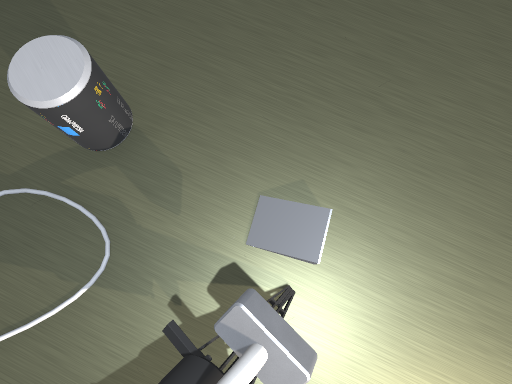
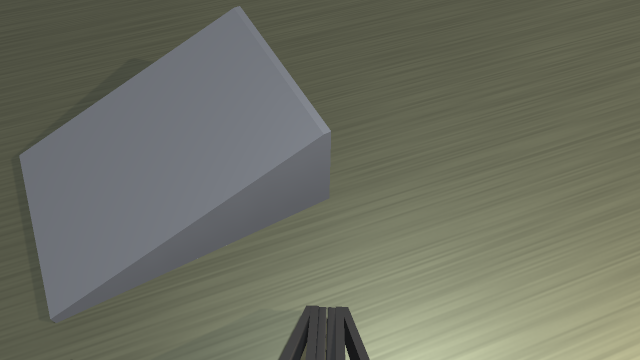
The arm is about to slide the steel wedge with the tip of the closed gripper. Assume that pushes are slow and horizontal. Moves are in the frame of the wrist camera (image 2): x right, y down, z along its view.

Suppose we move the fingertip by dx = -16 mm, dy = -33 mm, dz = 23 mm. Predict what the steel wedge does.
It slides, and turns counterclockwise by about 10° (seen from above).
